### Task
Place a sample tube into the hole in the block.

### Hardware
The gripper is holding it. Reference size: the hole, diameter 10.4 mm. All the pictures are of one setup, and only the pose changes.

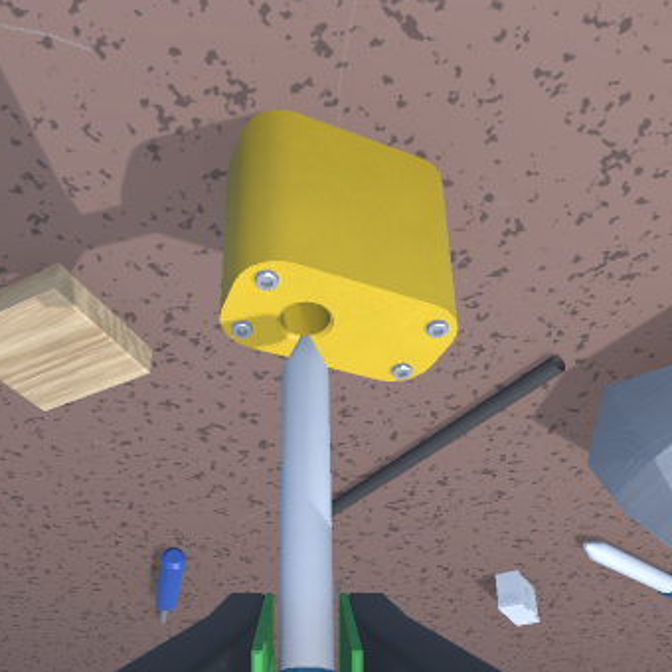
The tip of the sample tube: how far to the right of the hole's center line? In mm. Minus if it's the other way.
0.0
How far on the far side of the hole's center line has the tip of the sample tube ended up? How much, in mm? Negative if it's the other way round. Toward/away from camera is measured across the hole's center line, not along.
0.0
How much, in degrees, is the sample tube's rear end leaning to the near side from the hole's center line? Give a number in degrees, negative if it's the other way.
0
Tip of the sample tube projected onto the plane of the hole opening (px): (305,322)

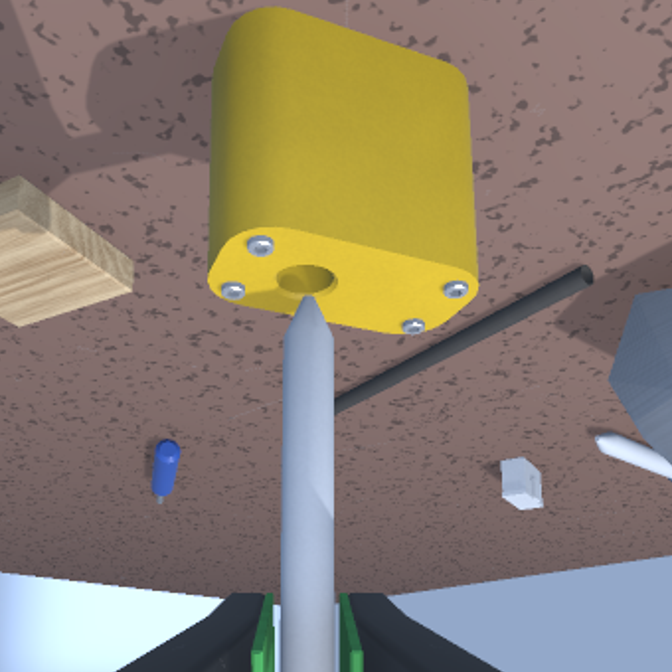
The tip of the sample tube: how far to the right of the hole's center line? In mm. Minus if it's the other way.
+0.7
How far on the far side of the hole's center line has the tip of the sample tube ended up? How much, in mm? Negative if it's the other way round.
+5.2
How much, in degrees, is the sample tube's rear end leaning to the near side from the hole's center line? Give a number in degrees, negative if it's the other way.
+1
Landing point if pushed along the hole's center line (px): (308,297)

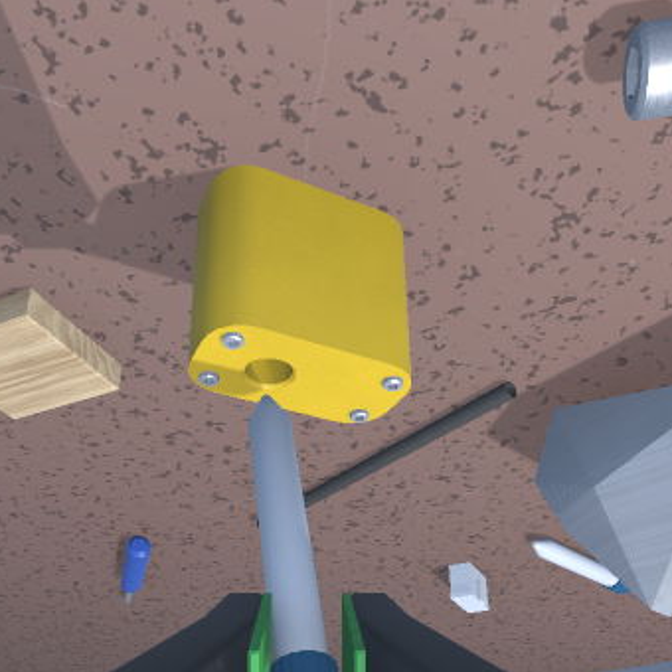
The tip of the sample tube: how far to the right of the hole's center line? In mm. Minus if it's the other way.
-0.4
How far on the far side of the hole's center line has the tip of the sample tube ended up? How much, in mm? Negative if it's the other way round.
+5.0
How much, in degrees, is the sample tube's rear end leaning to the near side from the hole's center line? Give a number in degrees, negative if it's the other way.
+19
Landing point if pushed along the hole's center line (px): (266,386)

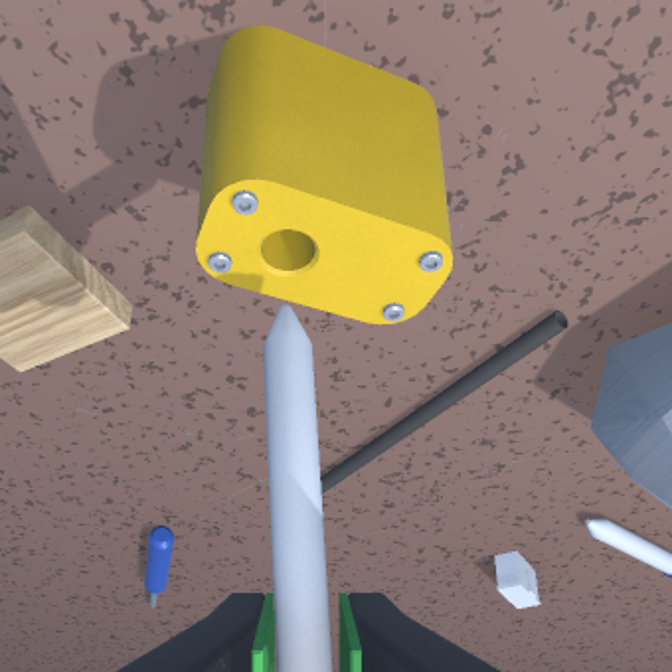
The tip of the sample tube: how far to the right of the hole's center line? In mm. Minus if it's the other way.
-0.4
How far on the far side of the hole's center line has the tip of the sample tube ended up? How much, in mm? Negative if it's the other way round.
+4.7
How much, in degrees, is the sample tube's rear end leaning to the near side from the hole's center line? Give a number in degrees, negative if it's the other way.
-9
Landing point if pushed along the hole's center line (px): (285,272)

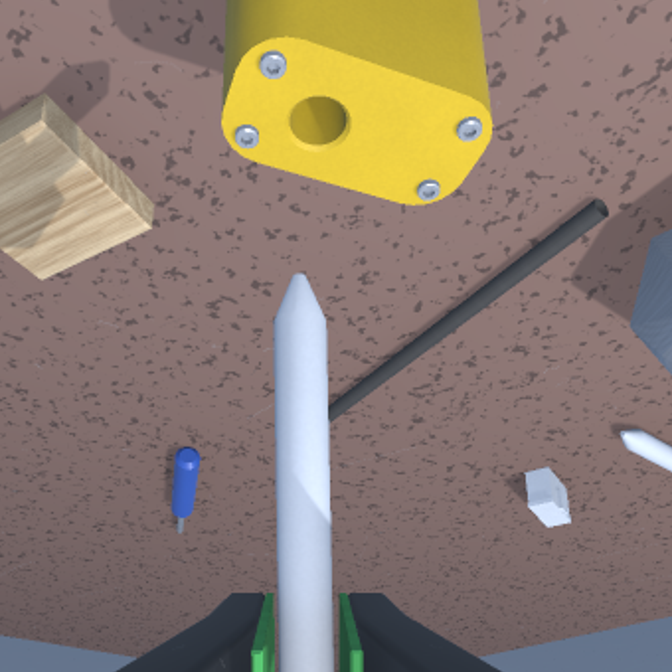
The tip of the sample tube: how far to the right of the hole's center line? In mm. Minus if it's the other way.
-3.7
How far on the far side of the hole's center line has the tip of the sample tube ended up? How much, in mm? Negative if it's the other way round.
+5.7
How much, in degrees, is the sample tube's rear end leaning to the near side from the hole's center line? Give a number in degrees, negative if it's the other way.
-16
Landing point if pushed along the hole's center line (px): (298,151)
